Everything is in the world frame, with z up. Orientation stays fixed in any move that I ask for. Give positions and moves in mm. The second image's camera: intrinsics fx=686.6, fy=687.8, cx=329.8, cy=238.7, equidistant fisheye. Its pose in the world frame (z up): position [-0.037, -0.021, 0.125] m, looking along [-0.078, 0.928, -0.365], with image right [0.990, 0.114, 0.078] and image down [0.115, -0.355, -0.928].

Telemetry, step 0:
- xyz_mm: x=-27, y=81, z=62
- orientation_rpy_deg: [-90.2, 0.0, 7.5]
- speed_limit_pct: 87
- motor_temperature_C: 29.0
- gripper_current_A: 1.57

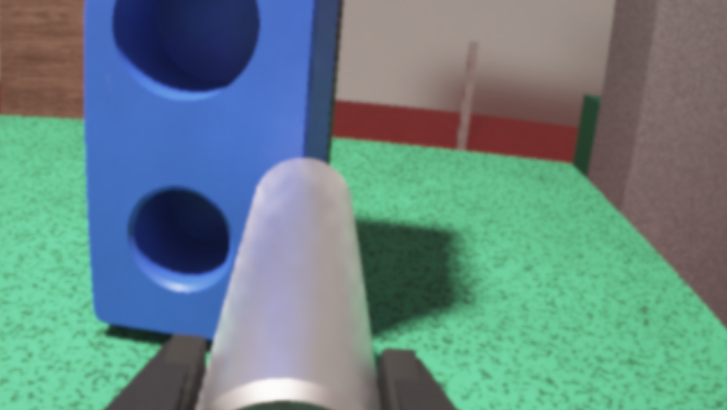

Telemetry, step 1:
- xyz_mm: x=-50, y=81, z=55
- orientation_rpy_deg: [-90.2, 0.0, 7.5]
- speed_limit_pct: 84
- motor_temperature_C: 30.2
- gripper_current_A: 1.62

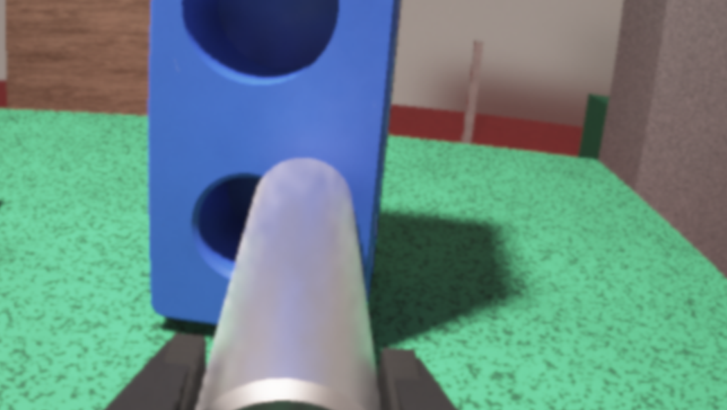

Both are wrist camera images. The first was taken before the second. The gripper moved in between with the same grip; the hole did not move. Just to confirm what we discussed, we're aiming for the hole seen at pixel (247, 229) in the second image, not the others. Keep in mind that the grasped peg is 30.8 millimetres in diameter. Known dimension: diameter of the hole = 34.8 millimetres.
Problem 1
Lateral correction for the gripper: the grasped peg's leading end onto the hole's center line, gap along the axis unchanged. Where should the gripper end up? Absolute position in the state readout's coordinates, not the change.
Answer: x=-68, y=81, z=43
